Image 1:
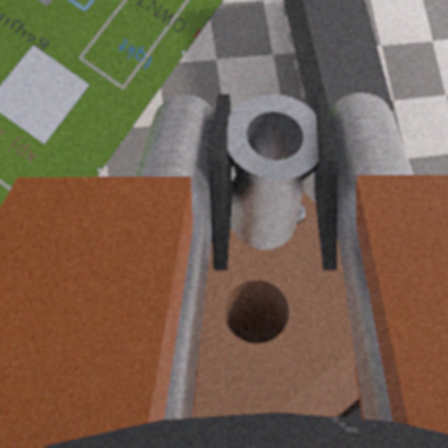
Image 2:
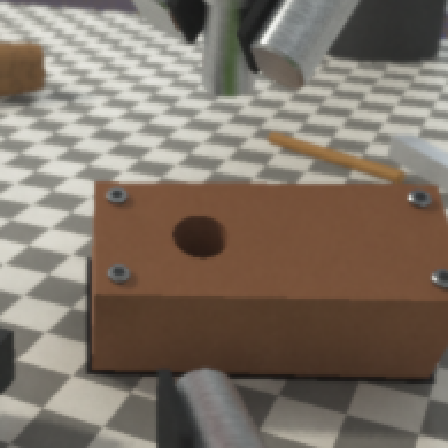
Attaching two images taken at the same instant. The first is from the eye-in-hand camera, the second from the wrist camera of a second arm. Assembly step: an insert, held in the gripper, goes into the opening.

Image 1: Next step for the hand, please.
Tilt the insert's rear end 5.1 deg to the left, pivoting on its leading end. Shift the insert 2 mm to the left and 4 mm away from the viewer. Then guide it straight in.
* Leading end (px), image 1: (263, 218)
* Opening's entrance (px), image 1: (256, 311)
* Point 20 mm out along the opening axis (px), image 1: (254, 264)
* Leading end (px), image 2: (228, 80)
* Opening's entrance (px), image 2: (200, 236)
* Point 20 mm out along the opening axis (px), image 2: (211, 178)
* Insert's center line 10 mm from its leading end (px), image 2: (231, 40)
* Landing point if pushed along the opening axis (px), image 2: (203, 222)
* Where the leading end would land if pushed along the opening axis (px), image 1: (267, 331)
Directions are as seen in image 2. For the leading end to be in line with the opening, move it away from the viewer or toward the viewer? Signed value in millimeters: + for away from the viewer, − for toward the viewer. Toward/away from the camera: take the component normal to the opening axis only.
-5
